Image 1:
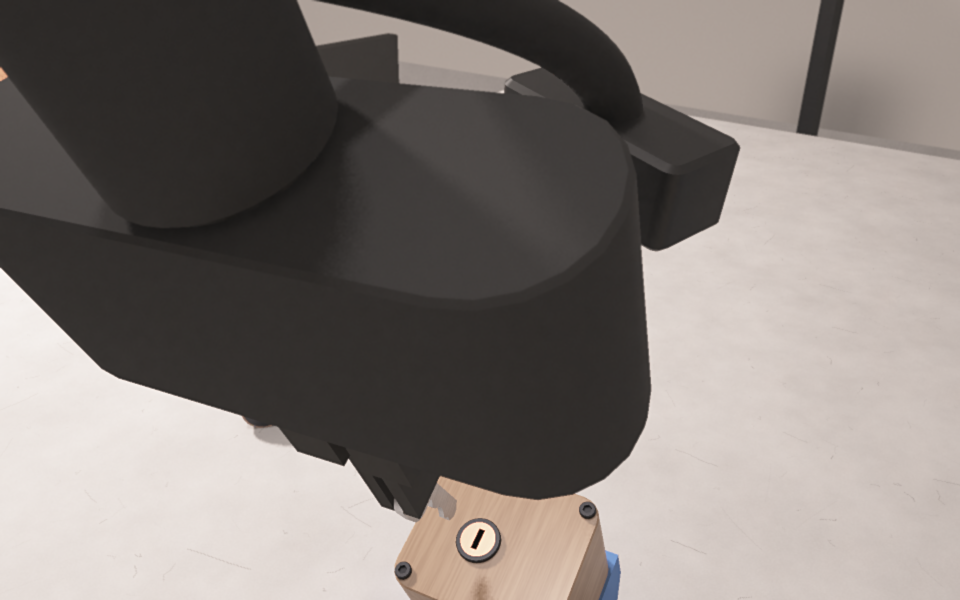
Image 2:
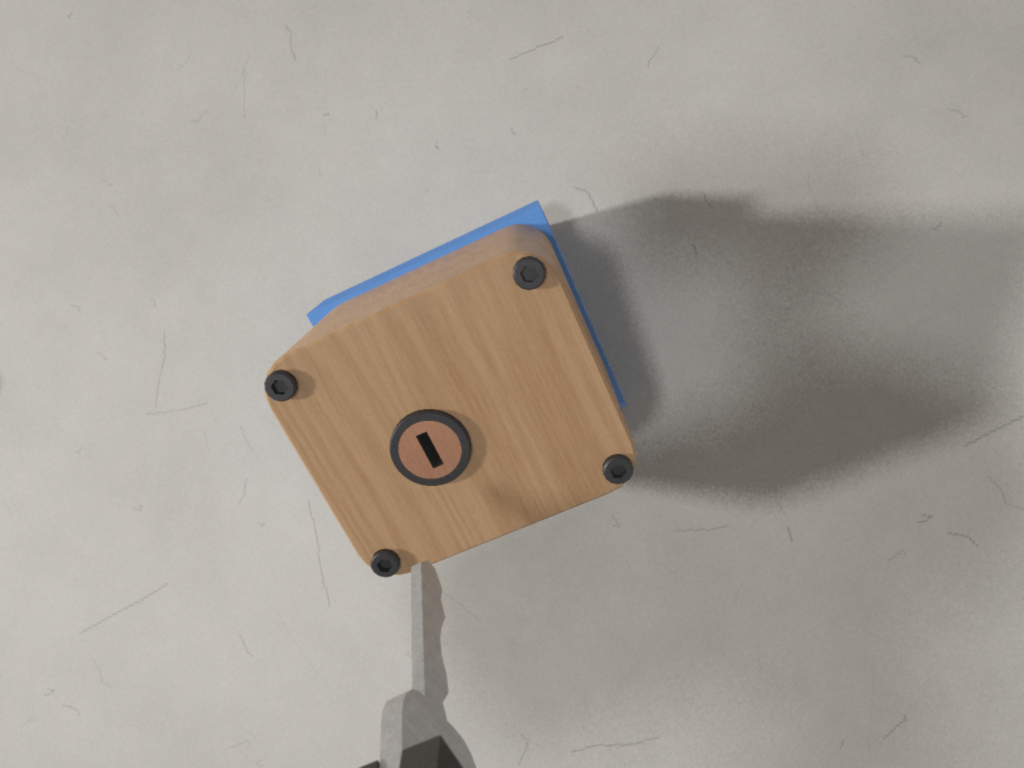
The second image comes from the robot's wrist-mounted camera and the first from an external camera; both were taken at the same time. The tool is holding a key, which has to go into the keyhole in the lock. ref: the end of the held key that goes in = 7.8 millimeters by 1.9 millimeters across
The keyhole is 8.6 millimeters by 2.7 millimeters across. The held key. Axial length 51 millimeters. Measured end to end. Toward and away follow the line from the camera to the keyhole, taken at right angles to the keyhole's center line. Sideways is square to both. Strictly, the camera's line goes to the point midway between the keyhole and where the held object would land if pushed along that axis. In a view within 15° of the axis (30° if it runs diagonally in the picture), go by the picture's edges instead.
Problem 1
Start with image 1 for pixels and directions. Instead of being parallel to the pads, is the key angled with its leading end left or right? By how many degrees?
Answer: 2 deg left

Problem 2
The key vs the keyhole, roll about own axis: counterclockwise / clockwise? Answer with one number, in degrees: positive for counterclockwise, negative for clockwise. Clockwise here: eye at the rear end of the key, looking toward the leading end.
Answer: 2

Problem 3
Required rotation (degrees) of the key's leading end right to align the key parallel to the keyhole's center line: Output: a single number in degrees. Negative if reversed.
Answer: -8

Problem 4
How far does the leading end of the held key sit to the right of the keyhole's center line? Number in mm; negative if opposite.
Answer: -4.1

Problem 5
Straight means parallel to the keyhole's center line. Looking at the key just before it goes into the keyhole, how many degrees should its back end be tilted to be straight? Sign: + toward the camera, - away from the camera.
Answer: -11°

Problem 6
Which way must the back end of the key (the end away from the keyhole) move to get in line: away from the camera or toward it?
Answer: Away from the camera

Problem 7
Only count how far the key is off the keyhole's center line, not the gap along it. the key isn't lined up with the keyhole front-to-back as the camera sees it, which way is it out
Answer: forward, toward the camera

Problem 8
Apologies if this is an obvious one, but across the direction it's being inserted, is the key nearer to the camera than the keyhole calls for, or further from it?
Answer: nearer
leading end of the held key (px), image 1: (452, 512)
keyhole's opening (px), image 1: (477, 539)
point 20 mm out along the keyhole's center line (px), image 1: (467, 516)
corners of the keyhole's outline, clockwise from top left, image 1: (479, 528), (485, 530), (476, 550), (470, 547)
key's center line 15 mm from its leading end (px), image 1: (440, 502)
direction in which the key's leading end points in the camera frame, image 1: [0.24, 0.44, 0.87]
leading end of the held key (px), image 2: (427, 566)
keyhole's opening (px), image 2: (429, 450)
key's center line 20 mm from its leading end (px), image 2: (430, 661)
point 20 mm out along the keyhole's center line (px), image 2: (417, 492)
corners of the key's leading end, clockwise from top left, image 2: (418, 564), (428, 560), (435, 568), (425, 573)
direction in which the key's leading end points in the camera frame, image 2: [-0.13, -0.49, 0.86]
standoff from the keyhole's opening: 37.4 mm
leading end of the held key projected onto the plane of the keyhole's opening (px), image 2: (447, 472)
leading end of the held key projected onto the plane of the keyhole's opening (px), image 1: (473, 555)

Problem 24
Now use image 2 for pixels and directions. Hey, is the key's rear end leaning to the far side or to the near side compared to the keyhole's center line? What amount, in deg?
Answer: 8 deg to the far side
